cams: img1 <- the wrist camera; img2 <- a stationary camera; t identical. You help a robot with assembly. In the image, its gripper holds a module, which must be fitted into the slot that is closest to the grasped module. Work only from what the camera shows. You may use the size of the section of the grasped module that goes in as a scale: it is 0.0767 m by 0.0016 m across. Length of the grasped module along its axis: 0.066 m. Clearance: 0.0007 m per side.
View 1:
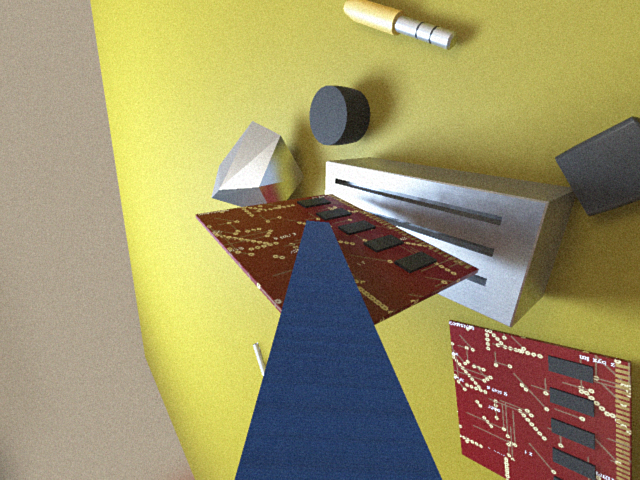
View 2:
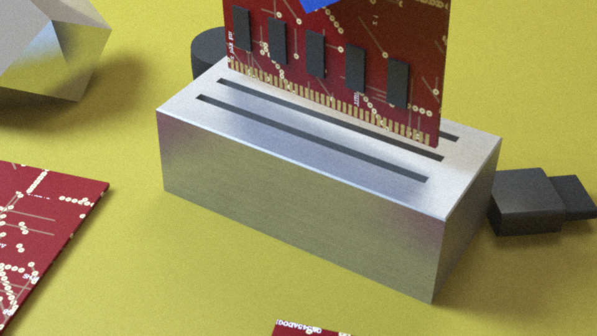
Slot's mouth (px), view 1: (397,222)
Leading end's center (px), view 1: (390,225)
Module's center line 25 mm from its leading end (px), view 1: (344,237)
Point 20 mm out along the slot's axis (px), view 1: (365,232)
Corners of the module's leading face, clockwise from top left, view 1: (334,194), (474,266), (473,270), (334,197)
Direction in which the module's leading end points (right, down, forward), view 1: [0.80, -0.20, 0.57]
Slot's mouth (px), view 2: (323,117)
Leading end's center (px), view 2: (325,104)
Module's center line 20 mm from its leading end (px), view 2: (324,45)
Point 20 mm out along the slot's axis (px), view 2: (326,60)
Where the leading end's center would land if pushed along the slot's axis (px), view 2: (324,117)
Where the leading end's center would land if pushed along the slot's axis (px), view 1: (397,223)
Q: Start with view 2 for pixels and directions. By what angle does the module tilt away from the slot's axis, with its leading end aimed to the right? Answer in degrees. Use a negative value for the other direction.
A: +2.9
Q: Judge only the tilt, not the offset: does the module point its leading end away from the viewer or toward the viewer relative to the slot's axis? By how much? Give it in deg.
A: 1.5 deg toward
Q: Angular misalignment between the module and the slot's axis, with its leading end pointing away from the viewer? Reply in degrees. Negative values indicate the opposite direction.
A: -1.5
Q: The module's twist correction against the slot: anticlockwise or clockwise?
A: The twist correction is anticlockwise.
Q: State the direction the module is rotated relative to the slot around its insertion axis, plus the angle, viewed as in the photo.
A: clockwise, 7.1°
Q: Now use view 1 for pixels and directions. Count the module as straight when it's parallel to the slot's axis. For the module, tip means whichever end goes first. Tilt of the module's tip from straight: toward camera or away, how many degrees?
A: Toward, 2.8°
